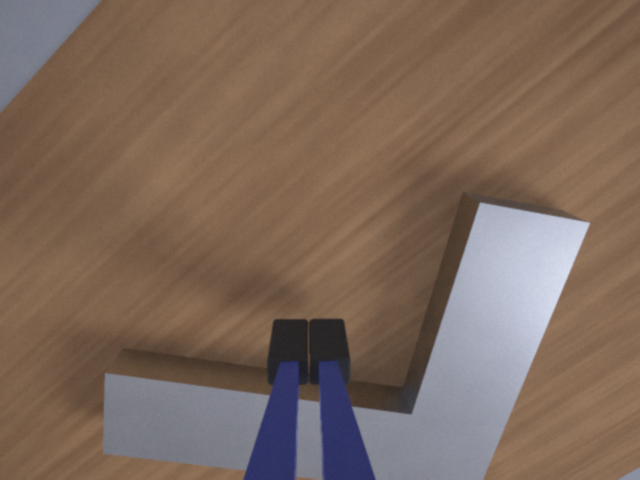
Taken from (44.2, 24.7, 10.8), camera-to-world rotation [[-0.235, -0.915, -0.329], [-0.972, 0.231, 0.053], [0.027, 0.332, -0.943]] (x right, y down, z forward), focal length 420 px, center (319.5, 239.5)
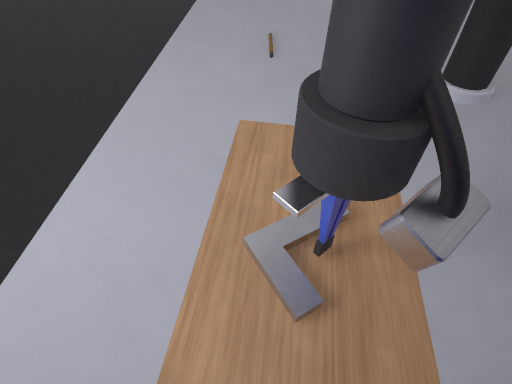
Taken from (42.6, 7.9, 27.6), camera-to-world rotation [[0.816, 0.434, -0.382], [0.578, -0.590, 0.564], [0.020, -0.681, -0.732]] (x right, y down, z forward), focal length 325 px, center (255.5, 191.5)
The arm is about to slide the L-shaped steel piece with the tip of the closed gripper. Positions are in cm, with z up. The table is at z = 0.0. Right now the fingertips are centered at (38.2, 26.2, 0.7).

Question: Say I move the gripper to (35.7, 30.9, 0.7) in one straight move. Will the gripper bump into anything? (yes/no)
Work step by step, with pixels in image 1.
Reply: Path of the gripper's tip: (308, 330) to (176, 435)
Height above the table: 0.7 cm to 0.7 cm
After 1.9 cm, a finger hits the L-shaped steel piece at (224, 390).
Answer: yes

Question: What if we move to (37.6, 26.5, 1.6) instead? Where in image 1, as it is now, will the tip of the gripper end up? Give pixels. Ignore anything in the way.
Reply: (301, 373)

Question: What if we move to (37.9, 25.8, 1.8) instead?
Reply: (325, 361)

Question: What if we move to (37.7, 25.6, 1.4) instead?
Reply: (333, 356)

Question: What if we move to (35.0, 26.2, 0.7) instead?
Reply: (334, 420)
